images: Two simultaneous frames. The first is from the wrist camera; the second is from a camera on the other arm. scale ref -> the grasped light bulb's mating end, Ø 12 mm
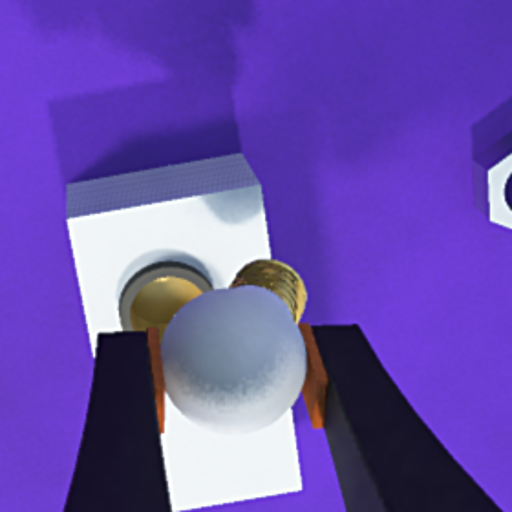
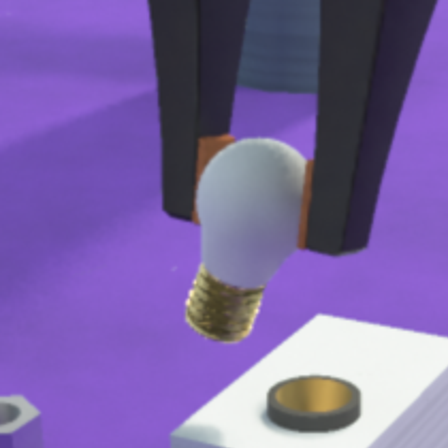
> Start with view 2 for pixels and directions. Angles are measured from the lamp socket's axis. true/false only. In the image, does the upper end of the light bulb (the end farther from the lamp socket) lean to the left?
false
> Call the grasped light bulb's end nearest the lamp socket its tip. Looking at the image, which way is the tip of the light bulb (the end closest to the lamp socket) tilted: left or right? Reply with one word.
left
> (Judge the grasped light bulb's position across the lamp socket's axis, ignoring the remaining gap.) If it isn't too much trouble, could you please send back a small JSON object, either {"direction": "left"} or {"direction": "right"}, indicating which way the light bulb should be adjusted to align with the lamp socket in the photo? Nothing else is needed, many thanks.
{"direction": "right"}
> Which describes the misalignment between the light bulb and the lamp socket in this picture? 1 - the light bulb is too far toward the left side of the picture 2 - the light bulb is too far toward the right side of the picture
1
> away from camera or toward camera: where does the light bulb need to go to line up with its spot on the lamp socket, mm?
toward camera, 2.1 mm
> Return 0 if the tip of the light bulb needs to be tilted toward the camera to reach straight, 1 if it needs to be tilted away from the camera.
0
